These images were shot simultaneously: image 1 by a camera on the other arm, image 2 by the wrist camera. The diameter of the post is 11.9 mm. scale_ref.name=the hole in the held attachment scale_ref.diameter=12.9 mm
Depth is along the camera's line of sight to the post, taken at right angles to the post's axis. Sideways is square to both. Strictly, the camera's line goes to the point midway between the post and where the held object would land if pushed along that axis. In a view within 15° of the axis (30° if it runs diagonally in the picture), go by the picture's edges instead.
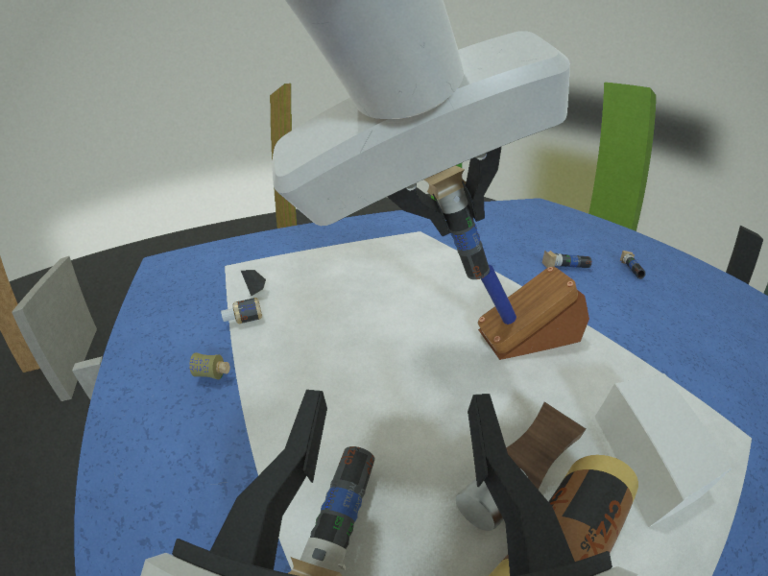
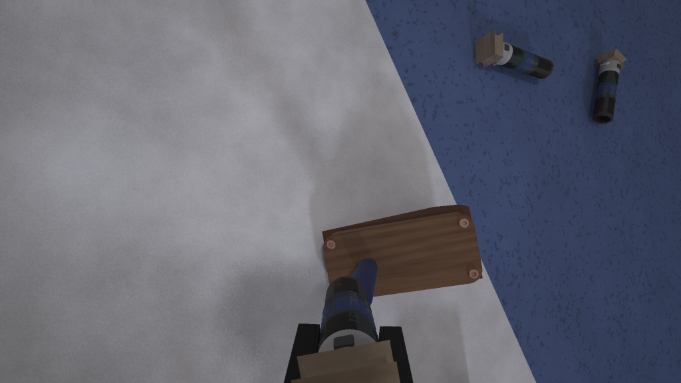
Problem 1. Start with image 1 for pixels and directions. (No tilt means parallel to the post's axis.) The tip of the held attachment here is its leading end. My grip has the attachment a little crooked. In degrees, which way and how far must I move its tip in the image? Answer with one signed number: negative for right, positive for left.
-8.4°
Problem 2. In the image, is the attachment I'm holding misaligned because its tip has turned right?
No
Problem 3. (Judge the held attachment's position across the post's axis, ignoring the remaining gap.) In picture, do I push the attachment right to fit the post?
Yes
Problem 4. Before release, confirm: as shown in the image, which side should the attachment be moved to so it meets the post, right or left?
Right
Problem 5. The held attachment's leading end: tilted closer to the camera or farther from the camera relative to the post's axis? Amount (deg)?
1.3° farther
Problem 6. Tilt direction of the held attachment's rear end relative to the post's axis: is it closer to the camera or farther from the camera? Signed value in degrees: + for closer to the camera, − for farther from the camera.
1.3
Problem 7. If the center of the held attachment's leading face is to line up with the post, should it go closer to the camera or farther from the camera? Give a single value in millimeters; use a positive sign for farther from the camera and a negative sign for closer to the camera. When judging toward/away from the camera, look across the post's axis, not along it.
-0.4
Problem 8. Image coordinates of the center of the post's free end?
(485, 270)
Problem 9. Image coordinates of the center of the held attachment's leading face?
(478, 272)
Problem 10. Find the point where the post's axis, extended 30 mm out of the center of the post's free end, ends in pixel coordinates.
(467, 238)
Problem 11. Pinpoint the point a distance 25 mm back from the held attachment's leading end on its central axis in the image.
(468, 243)
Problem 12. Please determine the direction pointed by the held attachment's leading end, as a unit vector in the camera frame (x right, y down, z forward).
[0.41, 0.74, 0.53]
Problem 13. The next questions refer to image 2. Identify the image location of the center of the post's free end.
(358, 297)
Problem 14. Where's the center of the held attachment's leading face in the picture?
(346, 296)
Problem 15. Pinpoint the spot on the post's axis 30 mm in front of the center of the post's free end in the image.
(350, 323)
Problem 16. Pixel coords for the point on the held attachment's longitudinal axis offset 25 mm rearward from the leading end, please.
(347, 319)
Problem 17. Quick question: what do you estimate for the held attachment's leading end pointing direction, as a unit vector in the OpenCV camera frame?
[0.00, -0.02, 1.00]
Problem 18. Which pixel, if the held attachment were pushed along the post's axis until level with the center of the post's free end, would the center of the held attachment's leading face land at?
(346, 295)
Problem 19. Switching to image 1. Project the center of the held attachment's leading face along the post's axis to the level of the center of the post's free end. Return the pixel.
(478, 273)
